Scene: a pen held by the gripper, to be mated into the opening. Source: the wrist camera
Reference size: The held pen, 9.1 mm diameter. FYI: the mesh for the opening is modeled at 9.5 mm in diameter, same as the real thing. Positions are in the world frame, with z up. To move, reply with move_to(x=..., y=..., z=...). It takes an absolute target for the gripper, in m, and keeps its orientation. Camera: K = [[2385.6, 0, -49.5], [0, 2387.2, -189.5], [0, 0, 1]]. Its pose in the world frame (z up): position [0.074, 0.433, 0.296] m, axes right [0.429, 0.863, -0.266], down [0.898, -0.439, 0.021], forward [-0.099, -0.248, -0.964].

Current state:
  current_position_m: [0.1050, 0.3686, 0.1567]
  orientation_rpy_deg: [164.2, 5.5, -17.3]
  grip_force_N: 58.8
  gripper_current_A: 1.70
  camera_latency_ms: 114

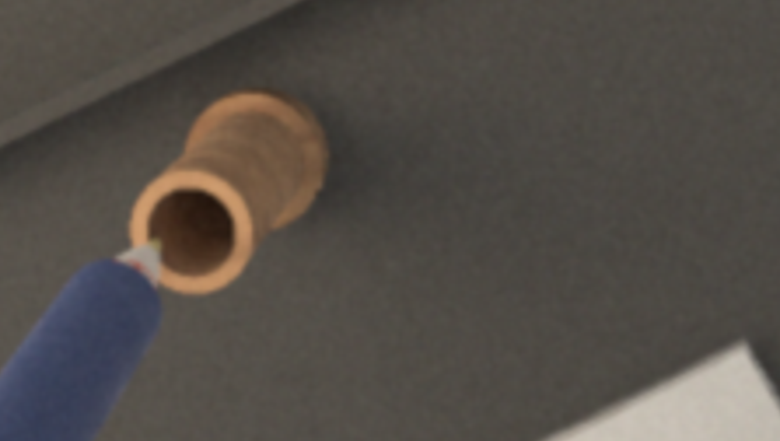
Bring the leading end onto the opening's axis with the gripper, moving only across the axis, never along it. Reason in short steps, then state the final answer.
Now at [0.1050, 0.3686, 0.1567]
Move by [0.0020, 0.0000, 0.0000]
x: 0.1050 + 0.0020 = 0.1070
y: 0.3686 + 0.0000 = 0.3686
z: 0.1567 + 0.0000 = 0.1567
=> move_to(x=0.1070, y=0.3686, z=0.1567)

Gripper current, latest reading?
1.70 A
